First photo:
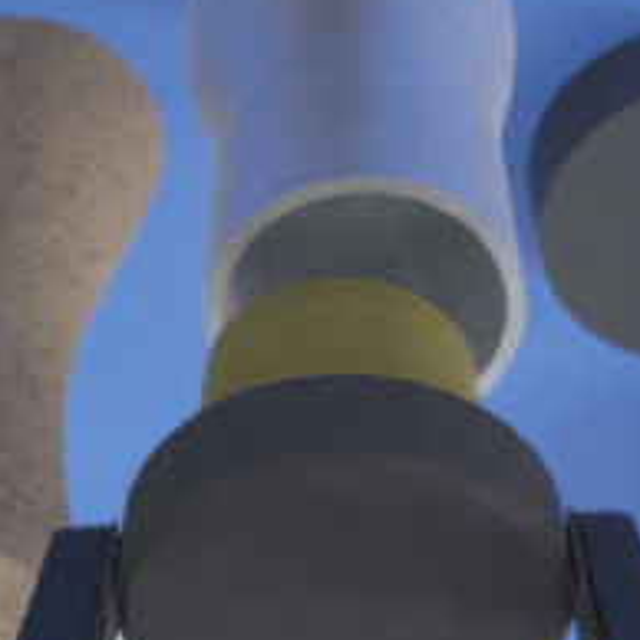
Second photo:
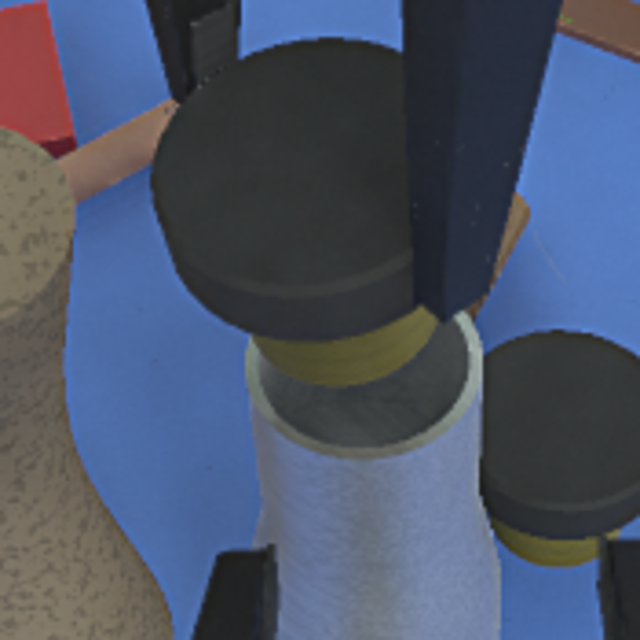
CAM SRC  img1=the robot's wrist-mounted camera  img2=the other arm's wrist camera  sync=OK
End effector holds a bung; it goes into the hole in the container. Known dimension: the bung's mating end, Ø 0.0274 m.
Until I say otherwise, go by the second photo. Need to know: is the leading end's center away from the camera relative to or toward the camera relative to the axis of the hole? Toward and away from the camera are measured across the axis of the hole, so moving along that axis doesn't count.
Away
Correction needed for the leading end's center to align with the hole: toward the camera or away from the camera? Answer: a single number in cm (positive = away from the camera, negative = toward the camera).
-0.2
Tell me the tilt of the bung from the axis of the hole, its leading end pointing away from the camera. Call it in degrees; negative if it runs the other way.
4
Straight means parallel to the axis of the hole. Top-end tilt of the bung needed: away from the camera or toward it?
The top end needs tilting 4° away from the camera.
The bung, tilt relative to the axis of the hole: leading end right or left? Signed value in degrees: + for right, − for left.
5
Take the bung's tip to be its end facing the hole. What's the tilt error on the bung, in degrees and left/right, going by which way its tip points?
5° right
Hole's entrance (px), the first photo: [364, 313]
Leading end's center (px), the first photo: [339, 381]
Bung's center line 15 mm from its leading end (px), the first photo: [341, 496]
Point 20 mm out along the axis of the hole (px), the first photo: [371, 438]
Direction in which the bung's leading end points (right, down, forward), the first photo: [0.01, -0.63, 0.77]
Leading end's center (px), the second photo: [343, 301]
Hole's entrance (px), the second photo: [363, 360]
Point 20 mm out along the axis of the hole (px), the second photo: [359, 261]
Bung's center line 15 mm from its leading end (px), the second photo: [327, 231]
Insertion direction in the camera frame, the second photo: [0.02, 0.63, 0.77]
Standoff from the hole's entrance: 1.0 cm
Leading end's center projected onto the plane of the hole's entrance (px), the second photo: [346, 350]
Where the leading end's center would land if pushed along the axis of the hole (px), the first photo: [337, 319]
